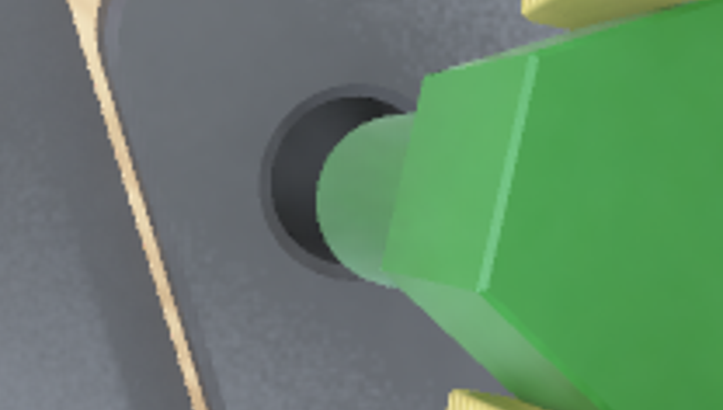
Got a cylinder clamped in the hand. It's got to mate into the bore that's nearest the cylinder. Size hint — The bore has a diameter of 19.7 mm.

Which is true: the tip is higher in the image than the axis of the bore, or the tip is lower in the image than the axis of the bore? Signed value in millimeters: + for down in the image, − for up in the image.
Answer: 0.5
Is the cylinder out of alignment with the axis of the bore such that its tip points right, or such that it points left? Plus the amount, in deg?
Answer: left, 1.2 degrees
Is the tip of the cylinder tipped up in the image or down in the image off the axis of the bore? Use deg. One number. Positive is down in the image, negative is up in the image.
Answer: 6.6
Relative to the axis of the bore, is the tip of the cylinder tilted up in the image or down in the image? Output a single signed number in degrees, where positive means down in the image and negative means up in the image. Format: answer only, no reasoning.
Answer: 6.6
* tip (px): (400, 201)
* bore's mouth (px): (357, 183)
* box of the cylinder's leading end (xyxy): [316, 116, 481, 285]
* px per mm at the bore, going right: 8.6
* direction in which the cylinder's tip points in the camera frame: [-0.21, -0.03, 0.98]
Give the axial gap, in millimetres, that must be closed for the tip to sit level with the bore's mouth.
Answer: Hard to tell from nearly end-on: about 8 to 30 mm. A look from the side would settle it.
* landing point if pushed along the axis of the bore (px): (376, 186)
